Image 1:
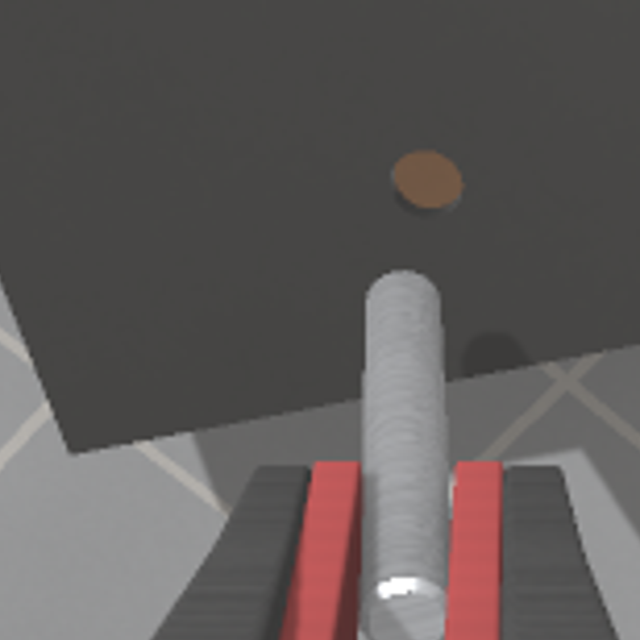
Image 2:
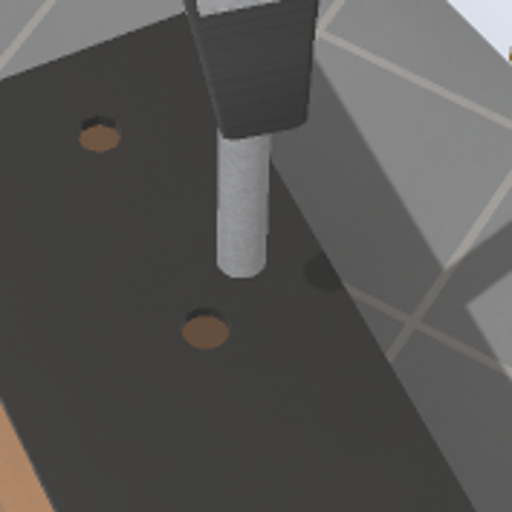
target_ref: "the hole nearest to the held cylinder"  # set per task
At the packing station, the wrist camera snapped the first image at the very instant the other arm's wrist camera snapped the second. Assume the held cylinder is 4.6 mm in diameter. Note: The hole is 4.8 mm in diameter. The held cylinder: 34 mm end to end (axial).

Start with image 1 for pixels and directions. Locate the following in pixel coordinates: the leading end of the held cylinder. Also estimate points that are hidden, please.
(403, 301)
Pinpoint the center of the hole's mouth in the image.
(426, 184)
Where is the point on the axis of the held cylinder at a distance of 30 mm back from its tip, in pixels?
(406, 579)
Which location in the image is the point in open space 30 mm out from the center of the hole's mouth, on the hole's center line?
(347, 412)
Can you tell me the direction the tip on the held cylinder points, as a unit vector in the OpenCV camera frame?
[-0.05, -0.42, 0.91]
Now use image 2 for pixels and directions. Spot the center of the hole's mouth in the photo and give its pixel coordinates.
(205, 328)
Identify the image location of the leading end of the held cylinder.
(241, 263)
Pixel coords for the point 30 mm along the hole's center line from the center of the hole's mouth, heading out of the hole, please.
(214, 145)
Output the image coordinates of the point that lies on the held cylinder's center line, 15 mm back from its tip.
(244, 149)
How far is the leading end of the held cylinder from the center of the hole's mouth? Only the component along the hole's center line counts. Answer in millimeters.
11 mm
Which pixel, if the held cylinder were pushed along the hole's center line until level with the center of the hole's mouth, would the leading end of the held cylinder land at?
(237, 323)
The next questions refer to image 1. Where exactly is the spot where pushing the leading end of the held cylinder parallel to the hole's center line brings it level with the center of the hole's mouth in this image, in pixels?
(427, 228)
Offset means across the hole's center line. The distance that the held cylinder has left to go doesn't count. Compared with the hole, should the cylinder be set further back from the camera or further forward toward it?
Further forward
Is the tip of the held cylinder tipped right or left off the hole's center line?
left
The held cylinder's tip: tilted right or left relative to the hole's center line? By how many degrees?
left, 9 degrees
